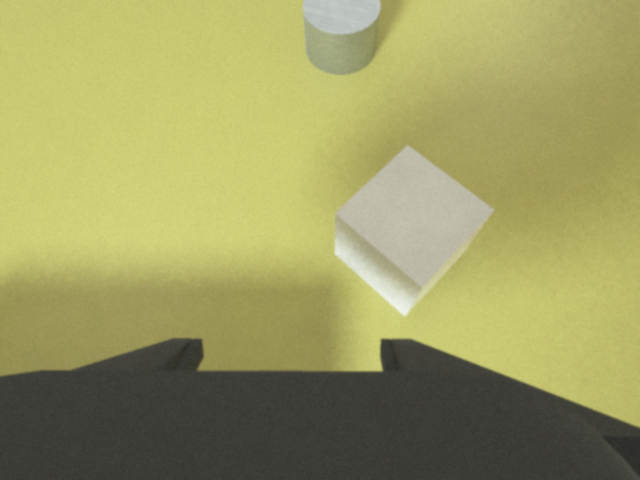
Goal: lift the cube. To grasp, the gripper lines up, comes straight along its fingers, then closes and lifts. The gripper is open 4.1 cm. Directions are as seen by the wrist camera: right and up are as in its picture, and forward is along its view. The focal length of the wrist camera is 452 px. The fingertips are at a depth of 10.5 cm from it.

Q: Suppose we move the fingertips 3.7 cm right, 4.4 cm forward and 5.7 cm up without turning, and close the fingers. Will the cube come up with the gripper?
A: No

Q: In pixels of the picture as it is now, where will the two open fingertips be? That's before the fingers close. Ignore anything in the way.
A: [350, 144] and [475, 143]

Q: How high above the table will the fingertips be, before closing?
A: 4.6 cm

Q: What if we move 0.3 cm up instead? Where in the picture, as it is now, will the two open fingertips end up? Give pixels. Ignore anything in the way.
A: [203, 333] and [379, 333]

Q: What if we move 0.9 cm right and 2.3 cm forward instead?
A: [255, 327] and [401, 328]

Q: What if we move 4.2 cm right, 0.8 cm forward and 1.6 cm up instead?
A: [378, 276] and [544, 275]

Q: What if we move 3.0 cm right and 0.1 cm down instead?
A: [332, 351] and [509, 352]
